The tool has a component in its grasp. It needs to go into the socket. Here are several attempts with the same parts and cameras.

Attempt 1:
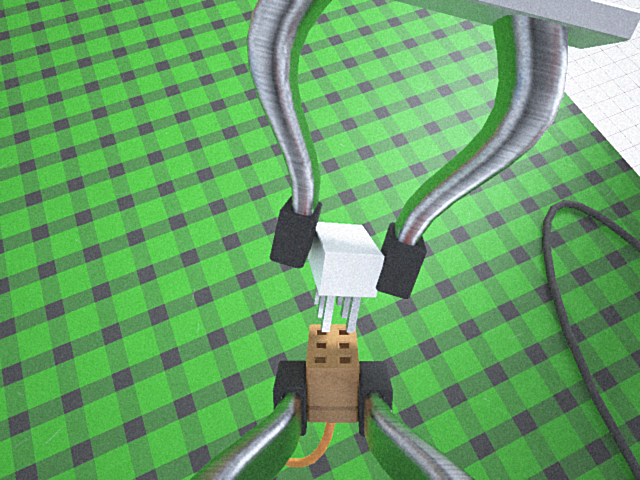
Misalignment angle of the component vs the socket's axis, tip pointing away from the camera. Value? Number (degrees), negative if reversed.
0

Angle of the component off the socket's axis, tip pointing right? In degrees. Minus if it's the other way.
-8

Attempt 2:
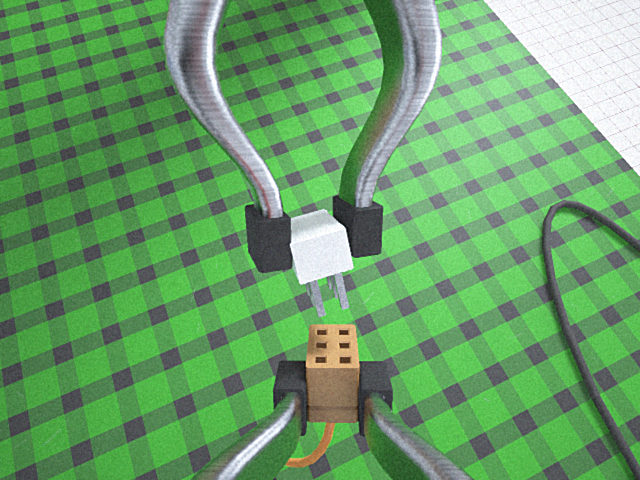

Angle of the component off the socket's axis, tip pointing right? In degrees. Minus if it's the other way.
12

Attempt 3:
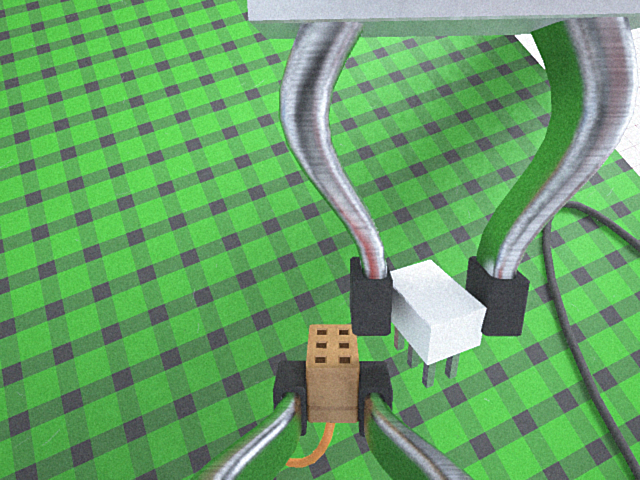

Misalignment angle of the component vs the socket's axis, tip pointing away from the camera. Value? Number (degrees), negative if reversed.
11

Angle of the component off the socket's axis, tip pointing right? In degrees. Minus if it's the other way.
1
